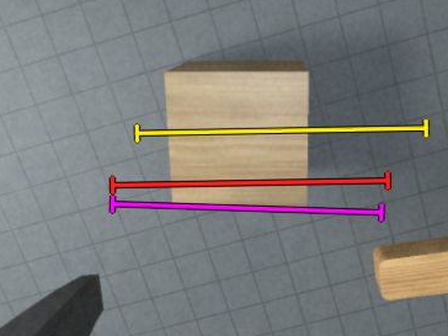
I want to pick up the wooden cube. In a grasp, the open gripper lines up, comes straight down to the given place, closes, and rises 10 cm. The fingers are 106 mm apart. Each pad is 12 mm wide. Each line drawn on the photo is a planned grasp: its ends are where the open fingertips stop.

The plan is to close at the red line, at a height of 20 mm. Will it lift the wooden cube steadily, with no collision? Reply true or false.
true
